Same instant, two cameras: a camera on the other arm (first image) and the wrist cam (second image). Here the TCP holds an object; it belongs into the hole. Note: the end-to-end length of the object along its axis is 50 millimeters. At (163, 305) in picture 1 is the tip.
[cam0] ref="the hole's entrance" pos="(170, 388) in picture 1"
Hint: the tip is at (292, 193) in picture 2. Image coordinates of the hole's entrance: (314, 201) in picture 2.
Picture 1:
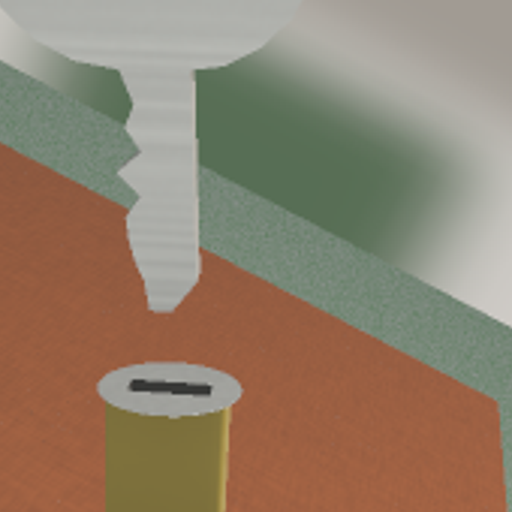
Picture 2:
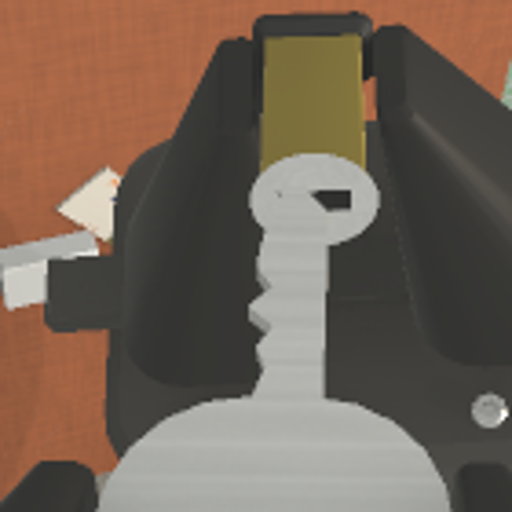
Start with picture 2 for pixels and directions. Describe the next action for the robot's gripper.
Tilt the object's back end 10 degrees toward the viewer, pivoting on its tip. Roll it 2 degrees anticlockwise, as seen from its back end. Shift the object 2.1 mm to the right and 6.3 mm away from the viewer. Then slide it straight in.
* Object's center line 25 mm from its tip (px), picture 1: (150, 28)
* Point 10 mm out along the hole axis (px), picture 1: (173, 279)
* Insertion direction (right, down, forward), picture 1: [-0.07, 0.94, 0.34]
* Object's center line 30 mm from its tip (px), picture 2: (277, 496)
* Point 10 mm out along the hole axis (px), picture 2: (315, 275)
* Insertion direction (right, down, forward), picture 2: [-0.05, -0.72, 0.69]
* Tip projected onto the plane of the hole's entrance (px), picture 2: (293, 153)
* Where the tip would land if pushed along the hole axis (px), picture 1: (161, 361)

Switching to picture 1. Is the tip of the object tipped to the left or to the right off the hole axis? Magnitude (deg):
Right, 4 degrees

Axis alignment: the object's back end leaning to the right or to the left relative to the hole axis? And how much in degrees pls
Left, 4 degrees
